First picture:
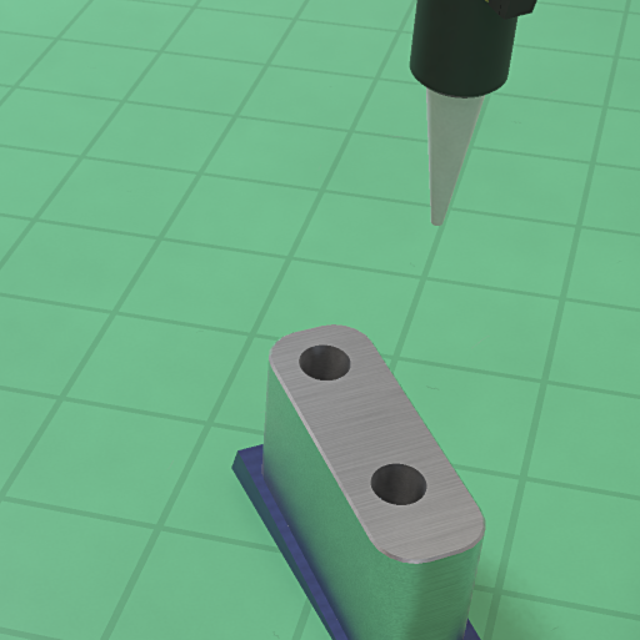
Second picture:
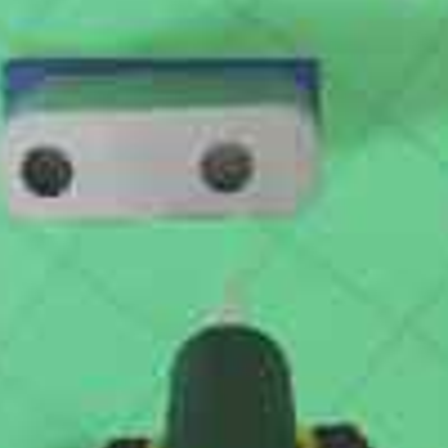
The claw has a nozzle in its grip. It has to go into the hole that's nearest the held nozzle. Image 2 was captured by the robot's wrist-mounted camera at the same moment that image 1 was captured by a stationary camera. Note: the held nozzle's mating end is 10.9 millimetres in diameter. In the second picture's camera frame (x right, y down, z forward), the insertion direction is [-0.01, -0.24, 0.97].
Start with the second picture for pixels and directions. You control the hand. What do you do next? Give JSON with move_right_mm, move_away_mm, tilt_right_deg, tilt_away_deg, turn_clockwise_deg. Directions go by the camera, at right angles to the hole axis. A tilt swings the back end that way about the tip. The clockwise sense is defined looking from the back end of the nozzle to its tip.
{"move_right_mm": -0.1, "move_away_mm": 0.1, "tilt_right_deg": 0, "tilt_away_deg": 0, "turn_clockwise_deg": 0}
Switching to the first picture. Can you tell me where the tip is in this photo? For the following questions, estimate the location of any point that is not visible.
x=436, y=222
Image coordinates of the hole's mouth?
x=398, y=484
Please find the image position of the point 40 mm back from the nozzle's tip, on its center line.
x=464, y=28
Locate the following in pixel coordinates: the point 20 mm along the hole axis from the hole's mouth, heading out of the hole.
x=408, y=415
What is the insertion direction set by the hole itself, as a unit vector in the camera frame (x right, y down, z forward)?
[-0.05, 0.75, 0.66]
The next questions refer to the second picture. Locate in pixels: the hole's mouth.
x=226, y=167
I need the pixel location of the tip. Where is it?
x=229, y=289
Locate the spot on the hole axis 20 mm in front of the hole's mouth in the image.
x=227, y=196
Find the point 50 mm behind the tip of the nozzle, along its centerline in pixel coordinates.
x=231, y=442
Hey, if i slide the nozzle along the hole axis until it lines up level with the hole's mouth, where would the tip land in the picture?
x=227, y=167
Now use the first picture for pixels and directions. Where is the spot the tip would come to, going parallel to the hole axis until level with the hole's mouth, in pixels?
x=399, y=484
